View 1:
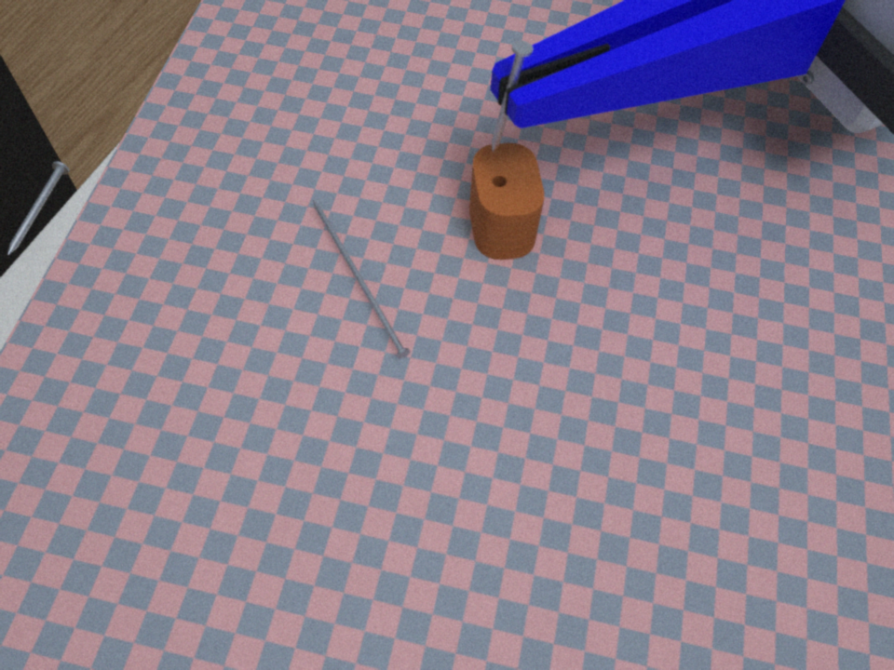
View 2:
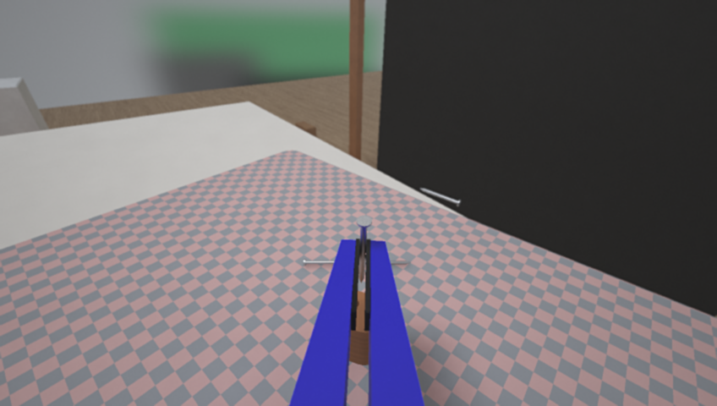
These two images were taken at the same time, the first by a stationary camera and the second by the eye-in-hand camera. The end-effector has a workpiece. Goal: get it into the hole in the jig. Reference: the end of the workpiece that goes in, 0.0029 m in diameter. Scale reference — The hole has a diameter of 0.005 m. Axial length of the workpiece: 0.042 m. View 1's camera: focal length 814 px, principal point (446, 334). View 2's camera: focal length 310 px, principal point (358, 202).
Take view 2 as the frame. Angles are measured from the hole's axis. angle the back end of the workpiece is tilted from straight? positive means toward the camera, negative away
+9°
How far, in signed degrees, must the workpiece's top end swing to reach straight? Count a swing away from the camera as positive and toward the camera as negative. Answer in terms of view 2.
+9°
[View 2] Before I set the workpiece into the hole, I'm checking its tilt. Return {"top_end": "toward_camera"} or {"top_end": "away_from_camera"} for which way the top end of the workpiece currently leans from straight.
{"top_end": "toward_camera"}
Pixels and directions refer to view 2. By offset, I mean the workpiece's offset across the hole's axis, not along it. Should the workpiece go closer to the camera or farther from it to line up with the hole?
Closer
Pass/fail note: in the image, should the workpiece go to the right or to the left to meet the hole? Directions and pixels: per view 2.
To the left
